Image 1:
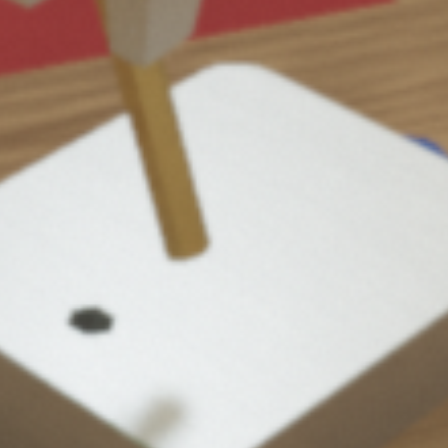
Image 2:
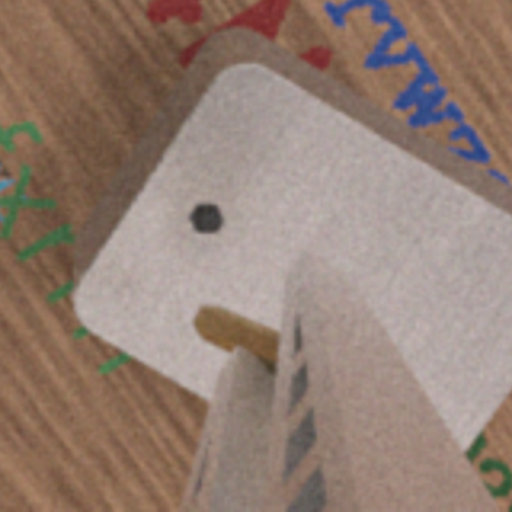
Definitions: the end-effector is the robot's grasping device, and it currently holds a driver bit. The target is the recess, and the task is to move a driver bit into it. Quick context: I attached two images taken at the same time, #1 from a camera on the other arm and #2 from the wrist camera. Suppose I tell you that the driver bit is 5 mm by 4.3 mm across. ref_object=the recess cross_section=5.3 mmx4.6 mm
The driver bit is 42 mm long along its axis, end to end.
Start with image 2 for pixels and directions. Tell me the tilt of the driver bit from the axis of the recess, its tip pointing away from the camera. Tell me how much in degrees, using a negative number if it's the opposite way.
21
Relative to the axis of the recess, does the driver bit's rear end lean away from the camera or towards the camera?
towards
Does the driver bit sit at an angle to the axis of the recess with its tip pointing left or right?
left
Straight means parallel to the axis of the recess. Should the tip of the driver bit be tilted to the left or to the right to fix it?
The tip should be tilted to the right.
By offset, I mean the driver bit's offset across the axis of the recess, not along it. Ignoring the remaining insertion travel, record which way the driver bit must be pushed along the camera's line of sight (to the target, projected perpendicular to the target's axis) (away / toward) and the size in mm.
Toward, 9.2 mm
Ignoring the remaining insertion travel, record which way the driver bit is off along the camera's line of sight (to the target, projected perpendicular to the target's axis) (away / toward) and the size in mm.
Away, 9.2 mm
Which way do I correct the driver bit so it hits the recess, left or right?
right
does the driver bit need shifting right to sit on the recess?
yes
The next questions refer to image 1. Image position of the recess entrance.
[91, 320]
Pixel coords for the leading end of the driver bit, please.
[189, 254]
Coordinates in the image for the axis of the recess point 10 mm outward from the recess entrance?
[98, 244]
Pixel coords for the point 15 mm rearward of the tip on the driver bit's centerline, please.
[152, 115]
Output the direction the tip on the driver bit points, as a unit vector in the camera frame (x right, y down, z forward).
[0.31, 0.89, 0.33]
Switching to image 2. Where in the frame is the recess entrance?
[206, 219]
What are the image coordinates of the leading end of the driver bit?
[208, 322]
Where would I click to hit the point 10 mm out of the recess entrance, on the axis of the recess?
[212, 255]
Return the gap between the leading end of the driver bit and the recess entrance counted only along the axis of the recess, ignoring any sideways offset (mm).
11.0 mm
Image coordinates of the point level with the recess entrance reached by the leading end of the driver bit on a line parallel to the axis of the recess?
[201, 279]
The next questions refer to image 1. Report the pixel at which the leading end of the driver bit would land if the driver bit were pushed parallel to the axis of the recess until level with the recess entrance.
[178, 338]
